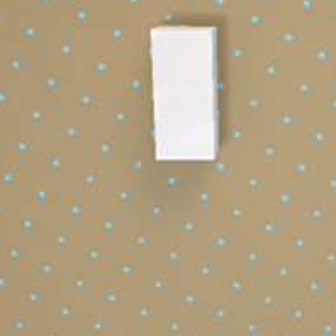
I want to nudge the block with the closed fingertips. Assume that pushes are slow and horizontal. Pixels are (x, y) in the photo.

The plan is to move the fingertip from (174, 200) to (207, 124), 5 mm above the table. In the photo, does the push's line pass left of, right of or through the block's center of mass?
Right of it

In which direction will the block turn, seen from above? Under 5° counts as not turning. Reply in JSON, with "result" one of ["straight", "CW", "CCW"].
{"result": "CCW"}
